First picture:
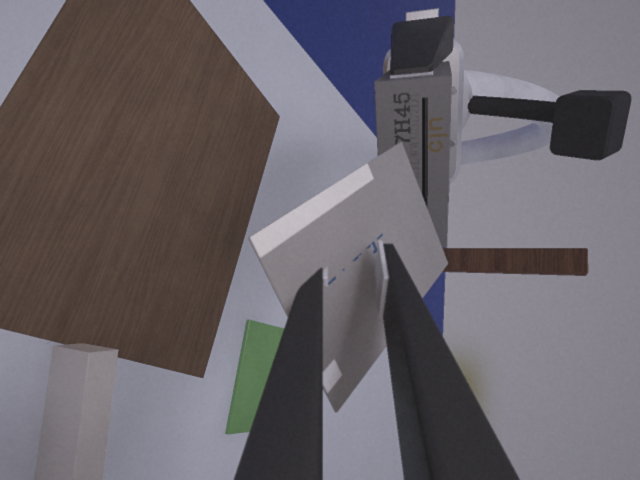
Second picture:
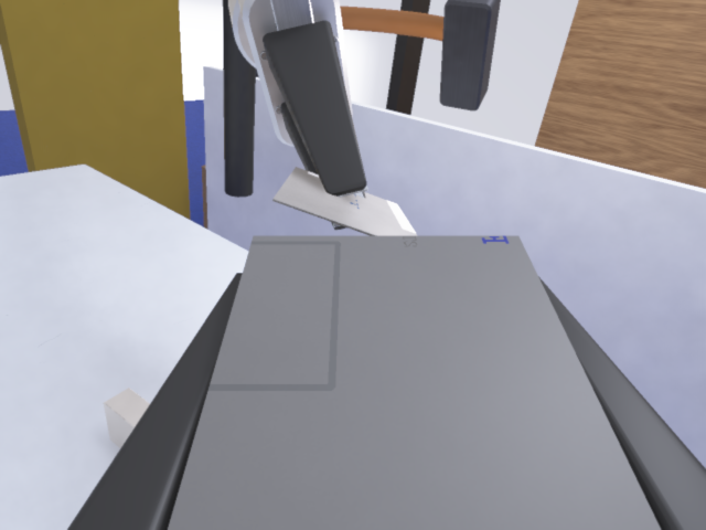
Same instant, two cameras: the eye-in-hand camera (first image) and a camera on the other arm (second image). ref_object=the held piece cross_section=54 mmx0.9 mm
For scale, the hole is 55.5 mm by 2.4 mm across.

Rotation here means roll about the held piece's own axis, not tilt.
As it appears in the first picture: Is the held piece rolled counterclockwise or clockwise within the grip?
Counterclockwise
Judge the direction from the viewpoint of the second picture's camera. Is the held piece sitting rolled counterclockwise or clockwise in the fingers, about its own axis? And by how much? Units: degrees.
Clockwise, 29.1 degrees
